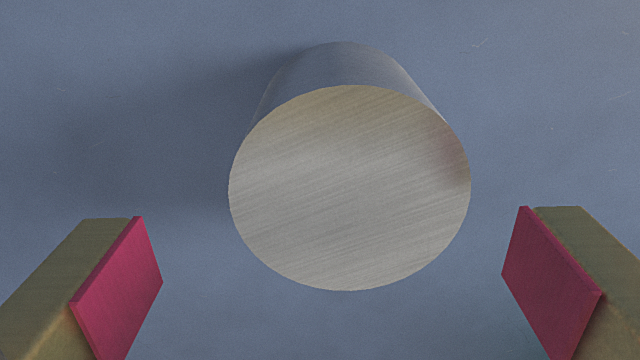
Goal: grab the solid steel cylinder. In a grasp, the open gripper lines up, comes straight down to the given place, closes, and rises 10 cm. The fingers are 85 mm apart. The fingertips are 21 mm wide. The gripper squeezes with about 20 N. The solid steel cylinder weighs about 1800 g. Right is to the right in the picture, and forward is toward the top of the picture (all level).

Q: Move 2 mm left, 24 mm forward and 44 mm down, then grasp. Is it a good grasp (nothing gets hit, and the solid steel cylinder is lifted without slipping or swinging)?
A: No

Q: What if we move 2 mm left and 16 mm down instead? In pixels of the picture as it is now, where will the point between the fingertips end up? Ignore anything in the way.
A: (320, 207)

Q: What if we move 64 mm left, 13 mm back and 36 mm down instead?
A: (140, 207)

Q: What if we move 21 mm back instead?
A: (328, 306)

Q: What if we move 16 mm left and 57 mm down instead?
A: (283, 146)
